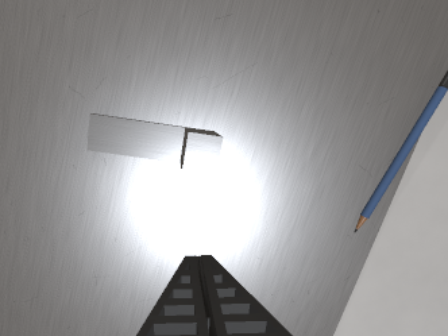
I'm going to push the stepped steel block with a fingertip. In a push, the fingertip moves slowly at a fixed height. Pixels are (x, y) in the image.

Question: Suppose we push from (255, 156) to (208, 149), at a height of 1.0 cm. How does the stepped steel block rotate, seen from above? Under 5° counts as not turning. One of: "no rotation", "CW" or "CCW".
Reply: no rotation

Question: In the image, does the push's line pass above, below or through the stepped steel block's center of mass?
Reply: Through it

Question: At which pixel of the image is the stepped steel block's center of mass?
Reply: (174, 145)

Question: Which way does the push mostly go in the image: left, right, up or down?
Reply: left
